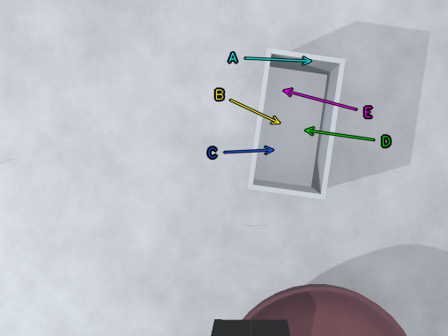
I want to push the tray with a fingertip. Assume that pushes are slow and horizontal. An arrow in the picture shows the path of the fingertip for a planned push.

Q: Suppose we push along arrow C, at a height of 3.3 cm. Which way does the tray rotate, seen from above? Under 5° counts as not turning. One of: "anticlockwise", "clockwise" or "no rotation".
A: anticlockwise
